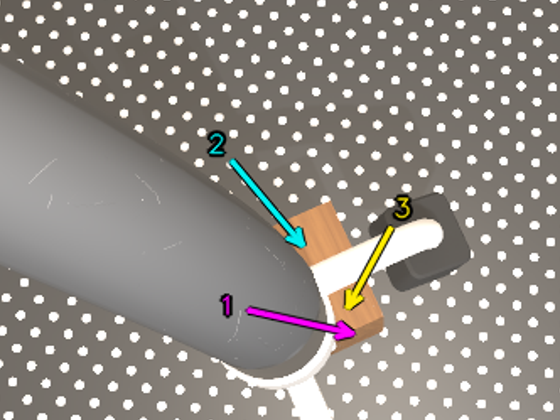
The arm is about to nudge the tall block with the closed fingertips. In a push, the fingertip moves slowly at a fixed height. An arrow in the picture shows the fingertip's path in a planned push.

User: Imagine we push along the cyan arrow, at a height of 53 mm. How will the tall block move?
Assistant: It slides along with almost no turn.
